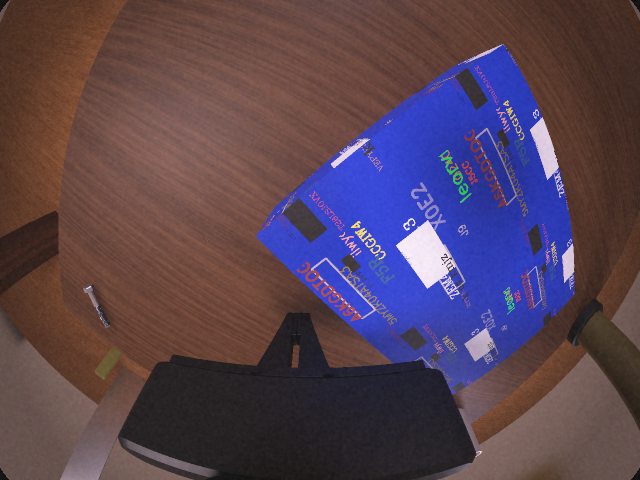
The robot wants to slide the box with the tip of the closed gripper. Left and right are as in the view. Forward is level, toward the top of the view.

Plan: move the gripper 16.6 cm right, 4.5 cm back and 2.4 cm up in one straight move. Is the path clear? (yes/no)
no

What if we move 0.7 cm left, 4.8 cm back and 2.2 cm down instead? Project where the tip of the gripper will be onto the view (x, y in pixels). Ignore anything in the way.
(294, 343)

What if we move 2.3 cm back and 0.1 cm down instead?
(300, 341)
